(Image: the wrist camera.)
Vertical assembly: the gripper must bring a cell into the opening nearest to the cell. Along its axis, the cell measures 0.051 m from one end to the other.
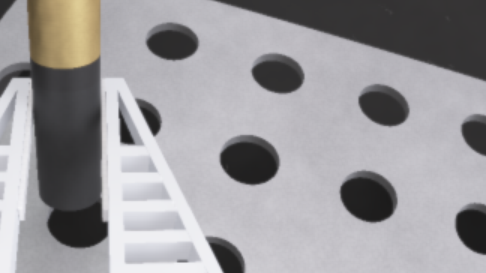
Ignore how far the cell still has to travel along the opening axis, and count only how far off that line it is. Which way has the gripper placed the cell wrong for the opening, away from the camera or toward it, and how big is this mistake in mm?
Away from the camera, 3 mm.
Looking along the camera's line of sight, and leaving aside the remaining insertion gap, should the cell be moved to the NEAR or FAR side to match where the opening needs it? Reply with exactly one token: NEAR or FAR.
NEAR
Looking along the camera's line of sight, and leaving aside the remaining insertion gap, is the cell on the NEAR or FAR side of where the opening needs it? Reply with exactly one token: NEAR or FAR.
FAR
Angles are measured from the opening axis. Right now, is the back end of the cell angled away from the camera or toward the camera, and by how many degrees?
Away from the camera, 20 degrees
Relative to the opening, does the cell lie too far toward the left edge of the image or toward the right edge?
It lies too far toward the left edge.
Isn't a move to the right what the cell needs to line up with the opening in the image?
Yes
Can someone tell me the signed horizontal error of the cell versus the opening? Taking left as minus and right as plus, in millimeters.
-2 mm
